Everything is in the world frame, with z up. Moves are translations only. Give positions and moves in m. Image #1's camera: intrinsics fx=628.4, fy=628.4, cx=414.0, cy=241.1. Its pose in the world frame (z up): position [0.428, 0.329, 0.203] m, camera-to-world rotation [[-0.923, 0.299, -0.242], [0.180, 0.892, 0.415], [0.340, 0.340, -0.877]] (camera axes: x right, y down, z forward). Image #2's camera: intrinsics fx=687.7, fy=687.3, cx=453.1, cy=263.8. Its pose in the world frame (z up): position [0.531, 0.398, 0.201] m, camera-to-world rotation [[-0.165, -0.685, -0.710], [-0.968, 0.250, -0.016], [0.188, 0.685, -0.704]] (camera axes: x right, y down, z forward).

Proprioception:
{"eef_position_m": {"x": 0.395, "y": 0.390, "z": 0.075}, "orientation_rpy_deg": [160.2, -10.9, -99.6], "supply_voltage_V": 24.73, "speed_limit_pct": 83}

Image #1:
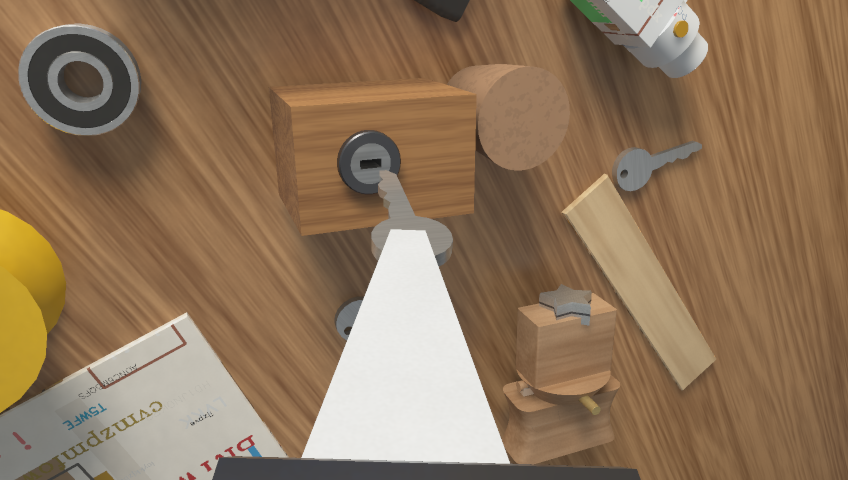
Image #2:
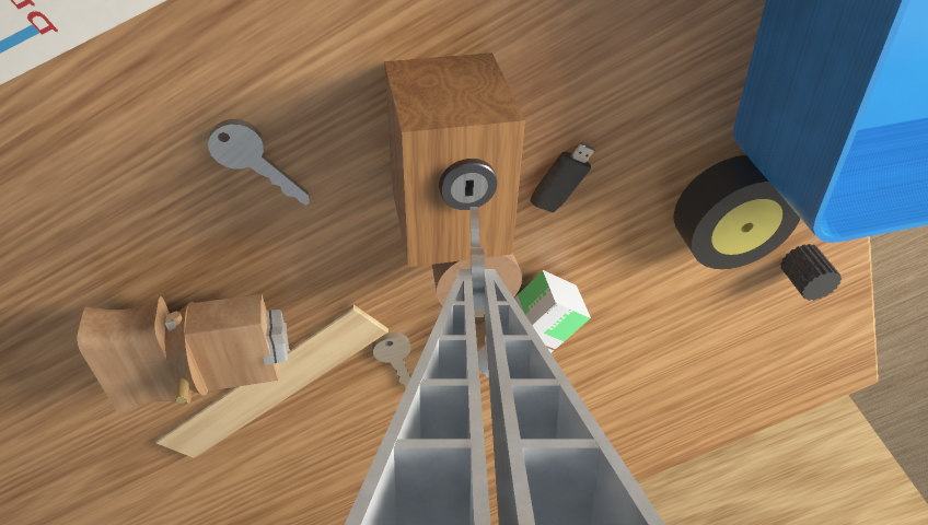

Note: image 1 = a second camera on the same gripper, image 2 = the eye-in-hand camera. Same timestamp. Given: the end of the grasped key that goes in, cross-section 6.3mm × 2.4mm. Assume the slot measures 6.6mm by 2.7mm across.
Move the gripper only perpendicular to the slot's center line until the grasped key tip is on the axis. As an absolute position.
{"x": 0.395, "y": 0.389, "z": 0.075}
